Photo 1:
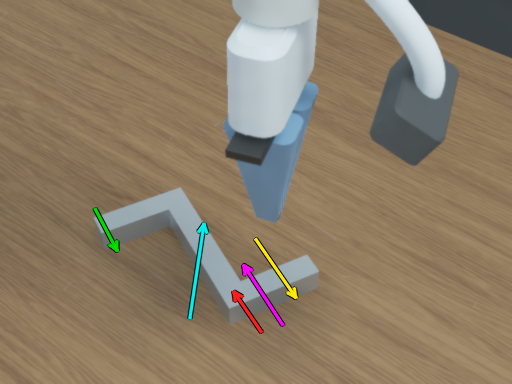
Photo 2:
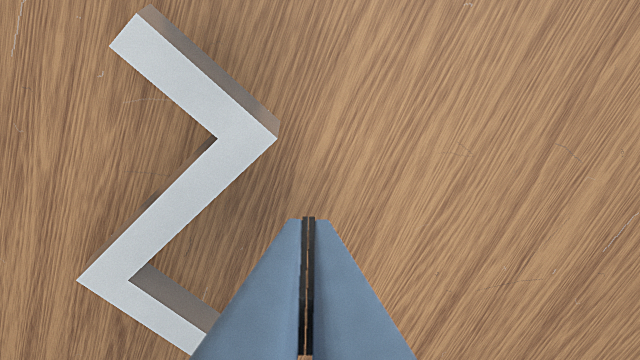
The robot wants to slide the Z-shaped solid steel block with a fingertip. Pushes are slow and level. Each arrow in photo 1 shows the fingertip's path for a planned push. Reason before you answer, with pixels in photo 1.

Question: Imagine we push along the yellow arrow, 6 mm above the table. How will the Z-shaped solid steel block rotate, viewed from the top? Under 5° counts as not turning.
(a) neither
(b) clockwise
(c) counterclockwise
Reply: Center of mass: (203, 252)
Path: (255, 239) to (295, 297)
Looking along the push, its line passes 45 mm left of the center of mass.
Pushing on the left turns it clockwise.
Answer: b
